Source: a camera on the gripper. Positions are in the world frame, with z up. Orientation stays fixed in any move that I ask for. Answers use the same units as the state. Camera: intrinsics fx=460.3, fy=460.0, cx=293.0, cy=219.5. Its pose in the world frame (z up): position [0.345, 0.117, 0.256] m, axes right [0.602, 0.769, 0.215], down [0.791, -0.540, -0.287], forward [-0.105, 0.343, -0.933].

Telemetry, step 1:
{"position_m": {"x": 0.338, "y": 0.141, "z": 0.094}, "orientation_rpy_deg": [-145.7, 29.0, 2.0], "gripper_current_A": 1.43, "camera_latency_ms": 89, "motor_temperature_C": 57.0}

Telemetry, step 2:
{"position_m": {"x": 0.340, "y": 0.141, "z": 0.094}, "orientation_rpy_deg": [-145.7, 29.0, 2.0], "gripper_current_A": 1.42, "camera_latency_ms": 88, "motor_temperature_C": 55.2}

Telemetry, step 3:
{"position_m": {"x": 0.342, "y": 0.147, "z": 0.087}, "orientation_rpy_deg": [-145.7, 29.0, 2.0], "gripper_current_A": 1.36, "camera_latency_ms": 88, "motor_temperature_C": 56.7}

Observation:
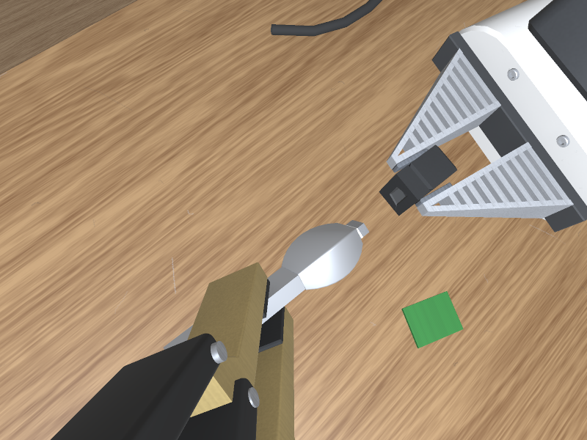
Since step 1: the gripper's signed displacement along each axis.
{"x": 0.004, "y": 0.006, "z": -0.007}

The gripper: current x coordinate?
0.342 m

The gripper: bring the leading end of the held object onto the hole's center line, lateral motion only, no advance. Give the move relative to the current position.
{"x": 0.000, "y": 0.000, "z": 0.003}
